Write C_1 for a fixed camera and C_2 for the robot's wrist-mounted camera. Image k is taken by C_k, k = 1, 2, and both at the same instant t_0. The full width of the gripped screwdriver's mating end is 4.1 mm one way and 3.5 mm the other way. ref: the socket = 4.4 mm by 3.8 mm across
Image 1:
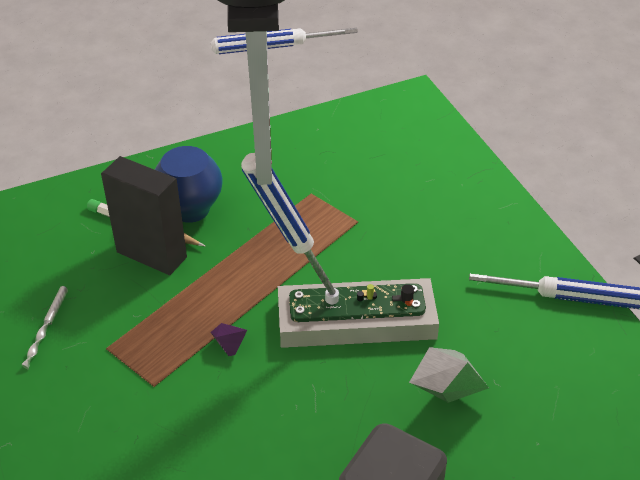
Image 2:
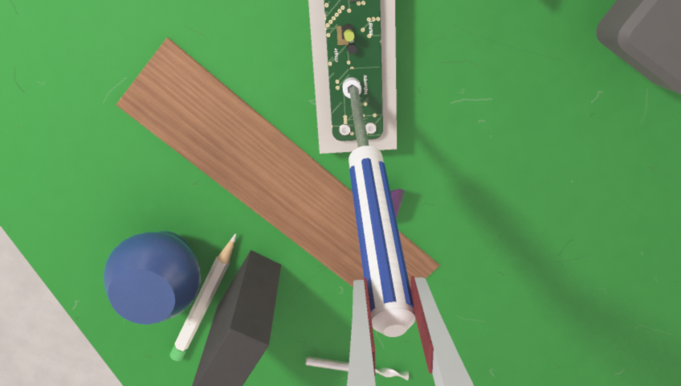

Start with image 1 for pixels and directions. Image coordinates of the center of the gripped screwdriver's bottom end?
[332, 292]

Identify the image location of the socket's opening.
[332, 292]

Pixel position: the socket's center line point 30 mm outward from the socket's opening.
[332, 254]

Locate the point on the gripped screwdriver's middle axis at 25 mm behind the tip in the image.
[315, 265]

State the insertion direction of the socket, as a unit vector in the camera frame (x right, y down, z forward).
[0.00, 0.71, 0.70]

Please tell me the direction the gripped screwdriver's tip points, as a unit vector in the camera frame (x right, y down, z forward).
[0.36, 0.61, 0.70]

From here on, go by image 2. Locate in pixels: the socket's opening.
[352, 89]

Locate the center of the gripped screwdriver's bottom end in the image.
[353, 89]

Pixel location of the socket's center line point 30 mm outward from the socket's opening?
[355, 108]

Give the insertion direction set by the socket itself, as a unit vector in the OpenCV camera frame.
[-0.02, -0.40, 0.92]

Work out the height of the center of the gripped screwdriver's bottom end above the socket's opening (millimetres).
0.8

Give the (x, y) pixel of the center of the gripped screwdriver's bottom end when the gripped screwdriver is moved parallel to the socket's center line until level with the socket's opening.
[353, 89]

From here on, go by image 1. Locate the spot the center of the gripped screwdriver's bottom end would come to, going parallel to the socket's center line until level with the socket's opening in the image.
[332, 293]

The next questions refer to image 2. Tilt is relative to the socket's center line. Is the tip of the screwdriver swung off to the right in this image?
No.

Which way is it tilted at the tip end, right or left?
left

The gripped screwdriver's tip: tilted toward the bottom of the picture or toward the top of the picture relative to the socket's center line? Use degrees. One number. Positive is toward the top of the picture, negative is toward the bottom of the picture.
21.2
